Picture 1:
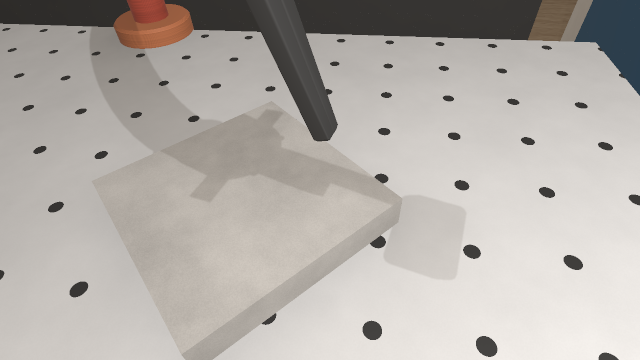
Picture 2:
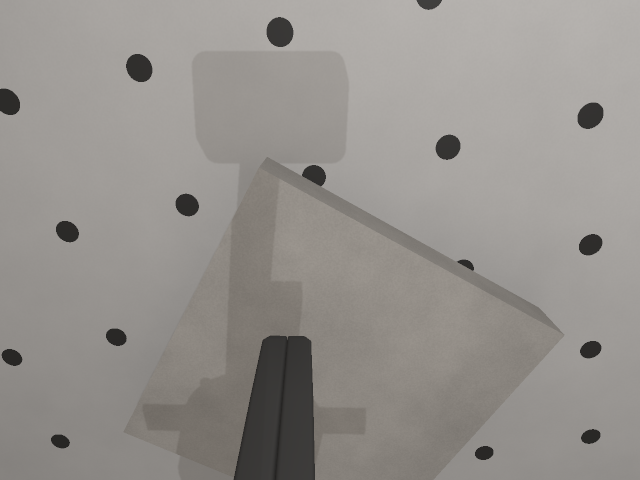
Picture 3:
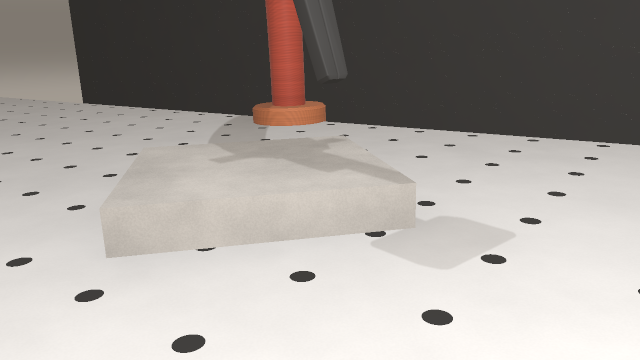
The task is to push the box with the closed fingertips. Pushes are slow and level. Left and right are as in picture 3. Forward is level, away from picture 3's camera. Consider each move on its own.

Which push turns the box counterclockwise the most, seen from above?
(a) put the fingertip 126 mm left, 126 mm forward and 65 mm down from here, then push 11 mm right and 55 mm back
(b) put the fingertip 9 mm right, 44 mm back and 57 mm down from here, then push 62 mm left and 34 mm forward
(a)
